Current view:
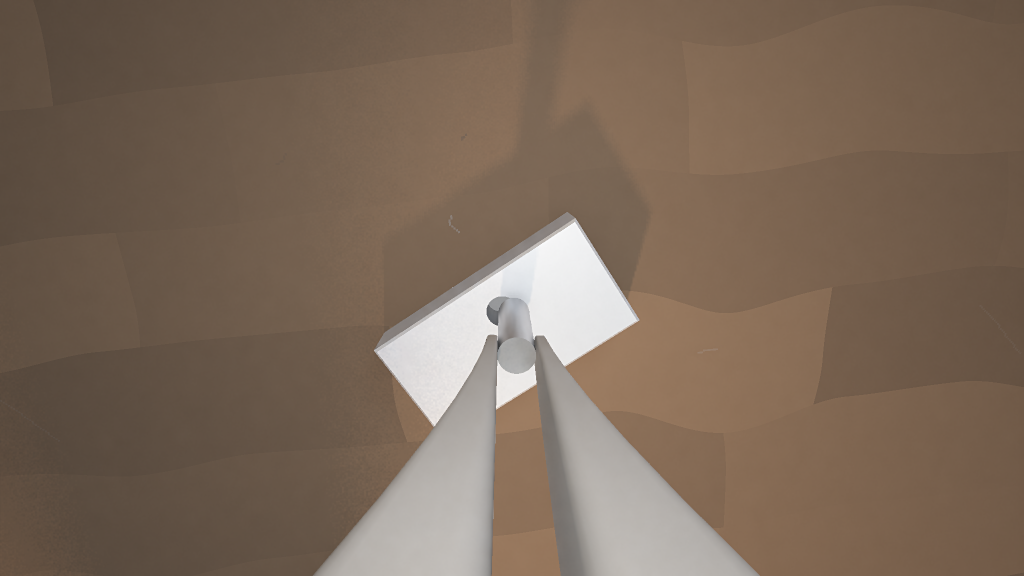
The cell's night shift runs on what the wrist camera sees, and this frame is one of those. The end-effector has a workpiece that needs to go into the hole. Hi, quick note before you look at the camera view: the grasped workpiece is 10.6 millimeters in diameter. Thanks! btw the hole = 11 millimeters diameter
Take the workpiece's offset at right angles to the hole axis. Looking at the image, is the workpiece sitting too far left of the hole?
No
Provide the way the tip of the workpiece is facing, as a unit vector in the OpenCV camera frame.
[-0.01, -0.25, 0.97]
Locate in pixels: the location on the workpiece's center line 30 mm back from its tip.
(515, 343)
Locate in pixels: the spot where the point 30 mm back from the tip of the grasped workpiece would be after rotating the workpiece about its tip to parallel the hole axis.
(518, 342)
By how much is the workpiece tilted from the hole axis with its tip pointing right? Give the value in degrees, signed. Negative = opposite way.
1
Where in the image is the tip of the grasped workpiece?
(513, 312)
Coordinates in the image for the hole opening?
(502, 311)
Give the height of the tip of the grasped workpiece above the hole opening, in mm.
2.6 mm
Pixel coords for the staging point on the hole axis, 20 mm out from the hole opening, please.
(503, 330)
